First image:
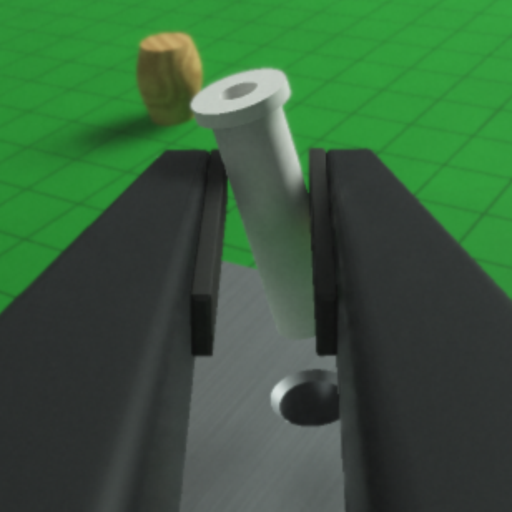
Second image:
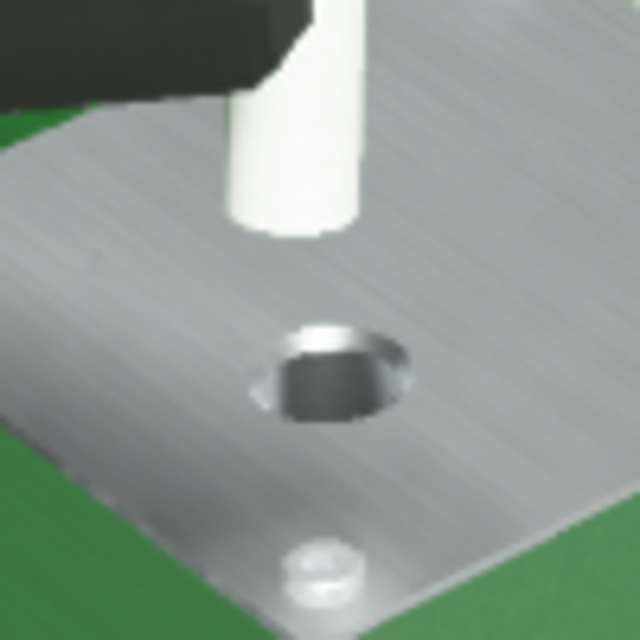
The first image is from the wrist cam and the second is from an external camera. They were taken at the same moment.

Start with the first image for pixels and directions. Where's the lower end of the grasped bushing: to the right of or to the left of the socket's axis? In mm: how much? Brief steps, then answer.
Tip at x=309, y=317, socket at x=313, y=396
Gap along the axis ≈ 13.3 mm
Pushed straight in, it lands at x=317, y=405
Its miss has a component of 2.9 px to the right
Scale that way ≈ 7.44 px/mm
Offset = 2.9 / 7.44 = 0.4 mm
Answer: Right, 0.4 mm
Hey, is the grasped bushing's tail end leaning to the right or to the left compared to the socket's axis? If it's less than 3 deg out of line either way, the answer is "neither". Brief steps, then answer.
Tip at x=309, y=317
30 mm back along its center line: x=244, y=110
If it were straight, that would be at x=292, y=104
The difference has a component of 48.3 px to the left
At about 8.02 px/mm, that's 48.3 / 8.02 = 6.0 mm
Its tail end leans asin(6.0 / 30) = 12° that way, so its tip points to the right
Answer: Left
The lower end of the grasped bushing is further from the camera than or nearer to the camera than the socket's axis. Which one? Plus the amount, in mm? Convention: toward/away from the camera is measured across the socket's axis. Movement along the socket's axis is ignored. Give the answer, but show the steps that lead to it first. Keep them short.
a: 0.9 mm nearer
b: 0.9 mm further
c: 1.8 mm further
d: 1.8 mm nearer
The first image: tip at x=309, y=317, socket at x=313, y=396
The second image: tip at x=290, y=207, socket at x=329, y=374
Let g be the gap along the axis, d the offset away from the first image's camera, and s the offset to the right in the first image
s ≈ 0.4 mm
In the first image it looks 9.5 mm out along the axis: 0.79 g + 0.61 d = 9.5
In the second image it looks -1.8 mm across the axis (right is positive): 0.92 d - 0.4 s = -1.8
Solving: g = 13.4 mm, d = -1.8 mm
Answer: d
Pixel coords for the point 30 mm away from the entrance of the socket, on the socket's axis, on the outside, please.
x=296, y=195
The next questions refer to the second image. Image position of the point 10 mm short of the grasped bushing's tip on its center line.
x=294, y=64
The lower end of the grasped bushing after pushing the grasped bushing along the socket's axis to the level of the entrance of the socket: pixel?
x=303, y=373
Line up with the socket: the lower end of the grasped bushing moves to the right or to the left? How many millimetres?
Right, 1.8 mm
